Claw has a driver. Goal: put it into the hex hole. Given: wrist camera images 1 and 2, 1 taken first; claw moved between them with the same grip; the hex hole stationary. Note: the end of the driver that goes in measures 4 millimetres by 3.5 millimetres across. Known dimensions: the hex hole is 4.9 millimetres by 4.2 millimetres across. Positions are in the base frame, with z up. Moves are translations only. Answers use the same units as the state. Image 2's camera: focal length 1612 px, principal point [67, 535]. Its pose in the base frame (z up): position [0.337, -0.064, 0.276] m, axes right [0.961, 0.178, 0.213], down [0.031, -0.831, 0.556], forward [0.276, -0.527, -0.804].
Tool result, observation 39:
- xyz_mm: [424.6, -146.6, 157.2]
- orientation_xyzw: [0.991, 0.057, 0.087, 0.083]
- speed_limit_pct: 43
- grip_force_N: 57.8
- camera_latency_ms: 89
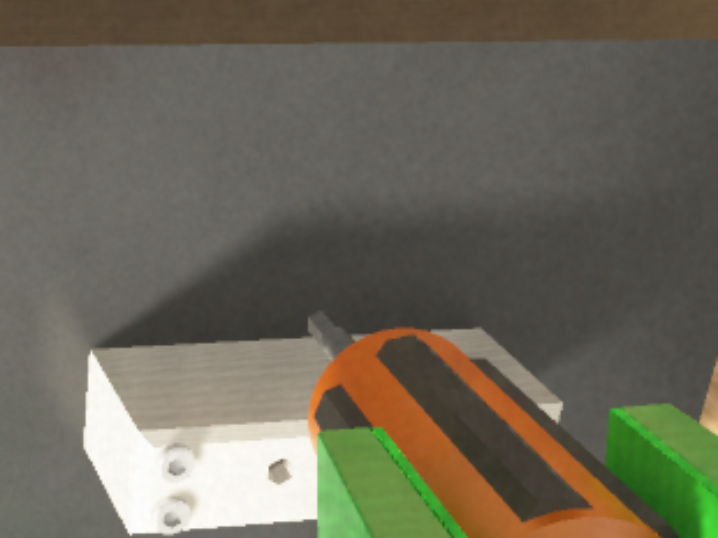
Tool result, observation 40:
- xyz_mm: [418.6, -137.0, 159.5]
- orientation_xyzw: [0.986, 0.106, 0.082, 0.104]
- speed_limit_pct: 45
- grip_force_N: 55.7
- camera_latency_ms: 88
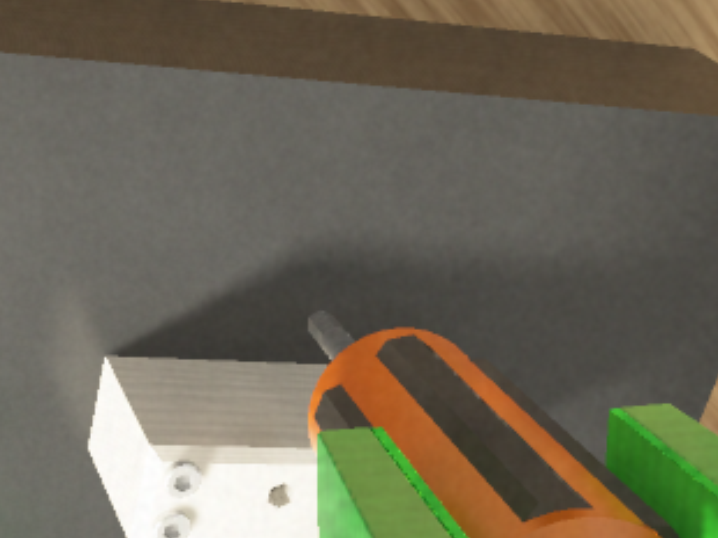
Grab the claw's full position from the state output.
[418.6, -137.0, 159.5]

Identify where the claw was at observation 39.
[424.6, -146.6, 157.2]

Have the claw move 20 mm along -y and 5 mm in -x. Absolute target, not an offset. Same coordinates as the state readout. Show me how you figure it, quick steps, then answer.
Now at [418.6, -137.0, 159.5]
Move by [-5.0, -20.0, 0.0]
x: 418.6 - 5.0 = 413.6
y: -137.0 - 20.0 = -157.0
z: 159.5 + 0.0 = 159.5
Answer: [413.6, -157.0, 159.5]
